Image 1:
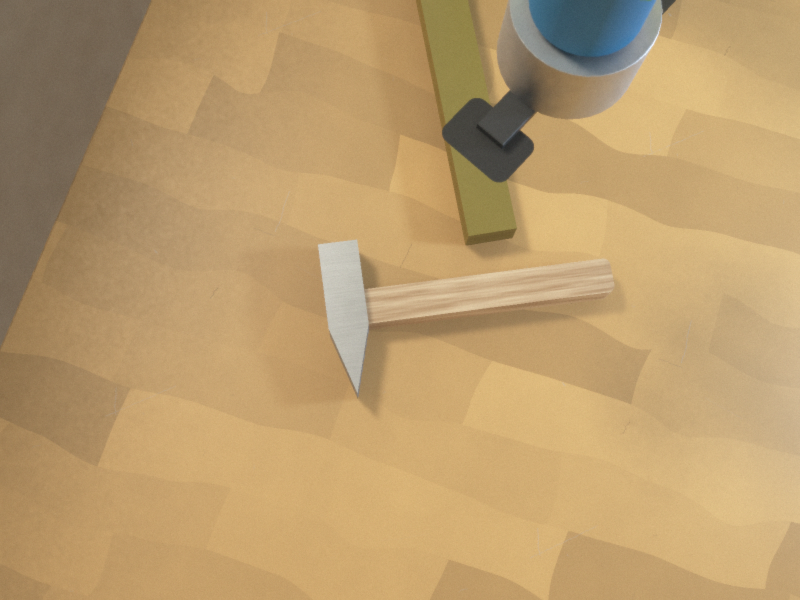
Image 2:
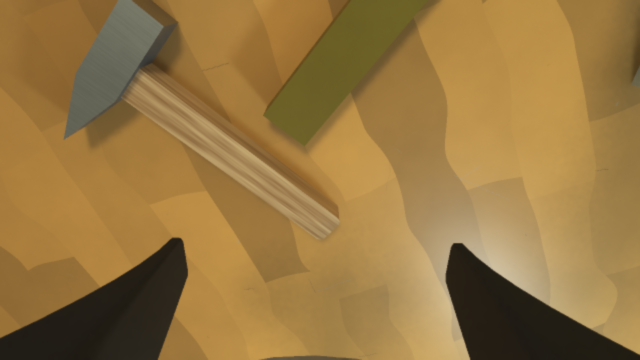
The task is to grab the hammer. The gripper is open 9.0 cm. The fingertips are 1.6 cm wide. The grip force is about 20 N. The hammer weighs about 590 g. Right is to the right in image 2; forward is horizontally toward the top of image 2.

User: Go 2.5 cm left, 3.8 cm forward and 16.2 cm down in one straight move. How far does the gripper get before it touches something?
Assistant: About 16.1 cm
